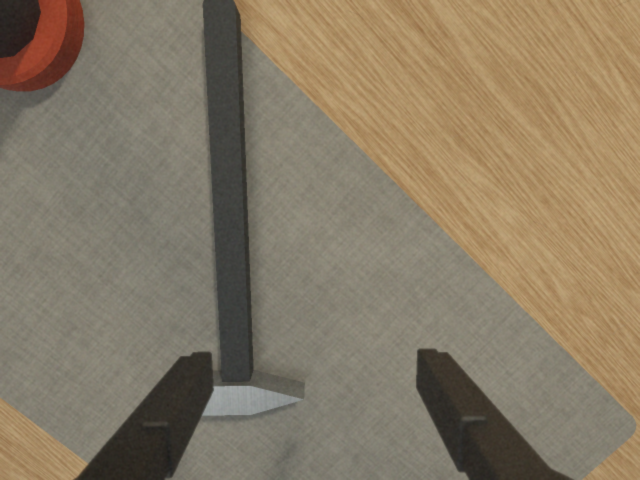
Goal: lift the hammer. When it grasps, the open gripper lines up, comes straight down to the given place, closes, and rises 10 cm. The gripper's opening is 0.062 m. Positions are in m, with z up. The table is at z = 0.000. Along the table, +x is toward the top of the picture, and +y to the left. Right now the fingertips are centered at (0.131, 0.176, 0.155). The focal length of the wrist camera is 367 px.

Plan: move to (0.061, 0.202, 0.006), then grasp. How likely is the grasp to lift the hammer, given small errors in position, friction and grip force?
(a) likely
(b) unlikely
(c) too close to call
b
